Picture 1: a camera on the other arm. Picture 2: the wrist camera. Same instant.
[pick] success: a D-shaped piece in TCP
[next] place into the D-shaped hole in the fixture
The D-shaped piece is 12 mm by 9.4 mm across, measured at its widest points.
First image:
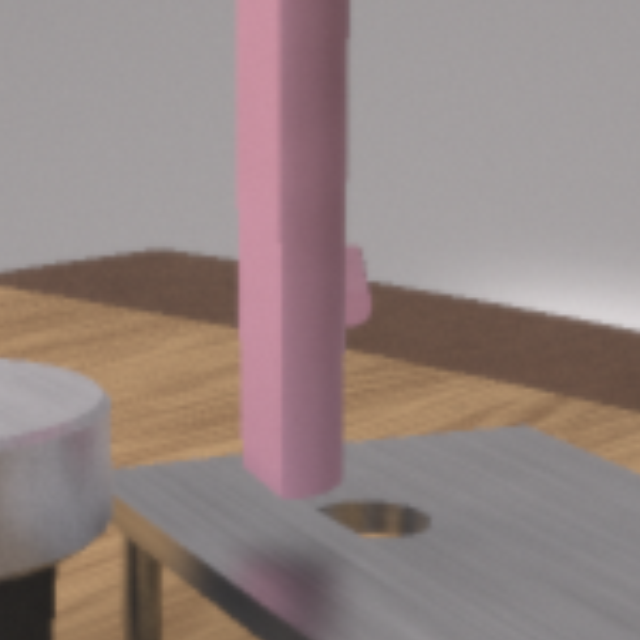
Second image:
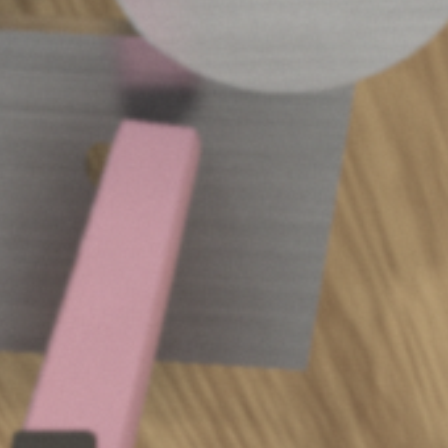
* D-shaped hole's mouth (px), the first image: (372, 518)
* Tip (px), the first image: (289, 475)
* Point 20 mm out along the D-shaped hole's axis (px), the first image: (381, 346)
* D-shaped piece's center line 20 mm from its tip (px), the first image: (288, 307)
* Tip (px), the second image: (157, 145)
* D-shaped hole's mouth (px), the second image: (130, 166)
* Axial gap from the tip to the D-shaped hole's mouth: 5 mm
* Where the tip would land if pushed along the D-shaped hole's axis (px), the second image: (159, 121)
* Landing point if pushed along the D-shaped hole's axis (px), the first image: (288, 518)
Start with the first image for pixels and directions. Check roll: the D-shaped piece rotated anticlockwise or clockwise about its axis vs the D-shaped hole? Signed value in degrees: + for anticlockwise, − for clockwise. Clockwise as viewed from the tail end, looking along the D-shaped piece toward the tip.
0.4
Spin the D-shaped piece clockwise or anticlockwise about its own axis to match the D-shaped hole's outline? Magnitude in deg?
Clockwise, 0.4°
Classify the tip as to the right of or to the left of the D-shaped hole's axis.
Left
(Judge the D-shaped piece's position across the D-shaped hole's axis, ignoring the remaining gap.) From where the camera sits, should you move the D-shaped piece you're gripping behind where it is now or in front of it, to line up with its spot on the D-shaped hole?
Behind
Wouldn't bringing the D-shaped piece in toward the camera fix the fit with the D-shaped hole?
No
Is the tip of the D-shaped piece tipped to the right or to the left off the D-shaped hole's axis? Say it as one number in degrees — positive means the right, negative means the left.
1.9
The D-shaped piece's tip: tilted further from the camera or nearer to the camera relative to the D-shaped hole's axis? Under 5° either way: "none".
Further
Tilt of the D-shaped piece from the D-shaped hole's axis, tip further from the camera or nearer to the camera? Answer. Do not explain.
Further
